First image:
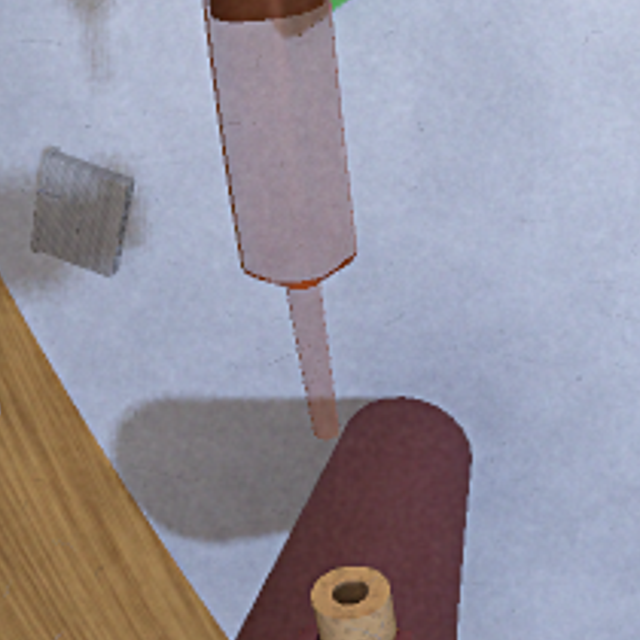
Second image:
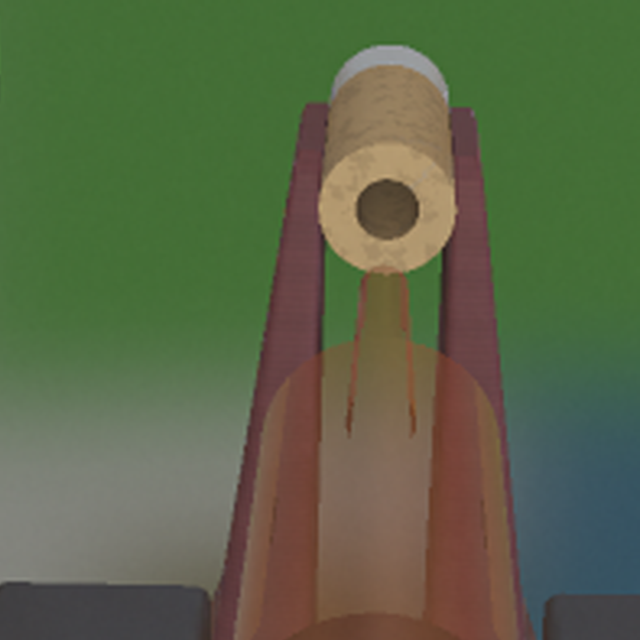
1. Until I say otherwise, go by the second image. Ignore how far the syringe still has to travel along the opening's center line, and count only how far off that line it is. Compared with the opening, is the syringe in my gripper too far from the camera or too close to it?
It's too close to the camera.
